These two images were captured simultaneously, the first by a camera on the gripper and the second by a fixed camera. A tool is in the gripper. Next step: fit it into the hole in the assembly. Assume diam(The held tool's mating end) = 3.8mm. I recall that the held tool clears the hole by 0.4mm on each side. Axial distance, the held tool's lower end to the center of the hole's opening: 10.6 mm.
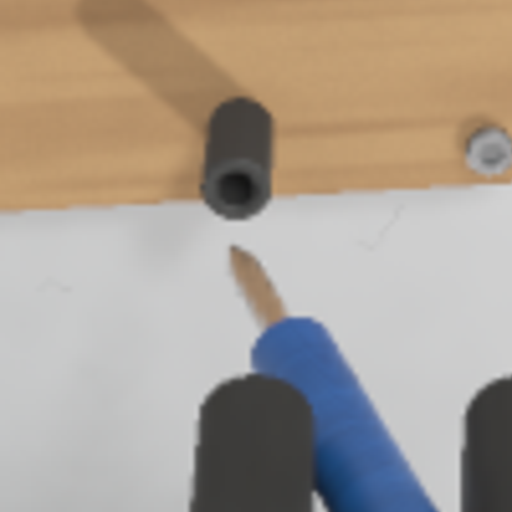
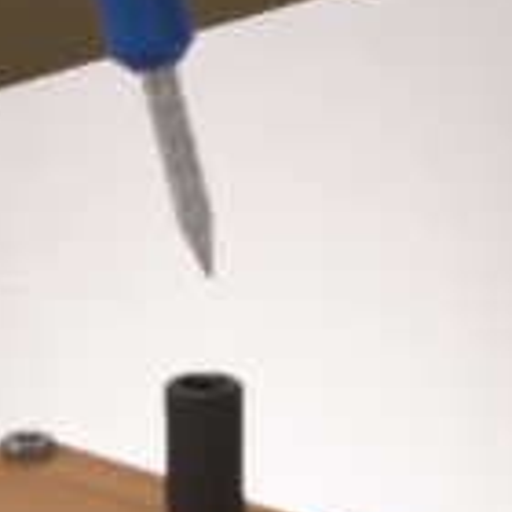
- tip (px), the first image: x=231, y=245
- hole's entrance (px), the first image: x=235, y=191
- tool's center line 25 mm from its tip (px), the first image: x=296, y=360
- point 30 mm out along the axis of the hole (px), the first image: x=223, y=332
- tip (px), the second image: x=210, y=279
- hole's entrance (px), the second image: x=203, y=382
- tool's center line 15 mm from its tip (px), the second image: x=173, y=133
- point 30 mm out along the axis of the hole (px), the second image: x=198, y=92
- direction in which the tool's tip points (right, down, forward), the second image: [0.24, 0.97, 0.07]
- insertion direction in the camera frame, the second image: [0.02, 0.96, 0.28]
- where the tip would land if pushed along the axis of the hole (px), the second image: x=211, y=379
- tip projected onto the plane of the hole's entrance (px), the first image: x=235, y=199

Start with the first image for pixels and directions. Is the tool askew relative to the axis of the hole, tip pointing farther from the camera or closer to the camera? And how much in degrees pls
3.0° farther

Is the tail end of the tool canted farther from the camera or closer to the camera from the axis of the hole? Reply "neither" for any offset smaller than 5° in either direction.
neither

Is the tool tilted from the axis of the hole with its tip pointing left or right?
left

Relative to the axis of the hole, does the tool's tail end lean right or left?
right

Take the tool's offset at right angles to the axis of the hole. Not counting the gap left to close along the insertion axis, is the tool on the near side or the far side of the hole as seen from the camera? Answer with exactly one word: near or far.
far

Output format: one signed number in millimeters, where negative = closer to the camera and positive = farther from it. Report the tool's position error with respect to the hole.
1
